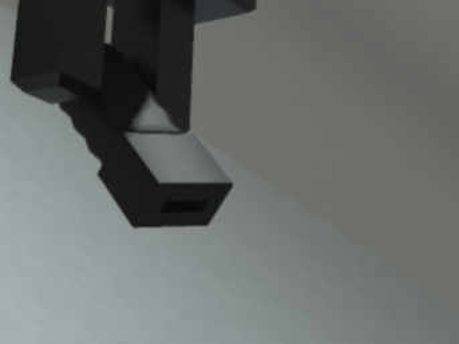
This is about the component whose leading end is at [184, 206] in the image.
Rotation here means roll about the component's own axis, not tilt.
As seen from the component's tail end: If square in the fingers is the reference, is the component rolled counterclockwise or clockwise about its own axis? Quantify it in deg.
19° clockwise

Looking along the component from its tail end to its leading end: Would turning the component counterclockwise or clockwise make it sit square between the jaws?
Counterclockwise

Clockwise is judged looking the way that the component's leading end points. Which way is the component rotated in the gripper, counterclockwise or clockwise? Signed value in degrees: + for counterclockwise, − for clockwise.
-19

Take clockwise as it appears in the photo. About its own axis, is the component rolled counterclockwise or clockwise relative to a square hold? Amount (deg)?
19° counterclockwise
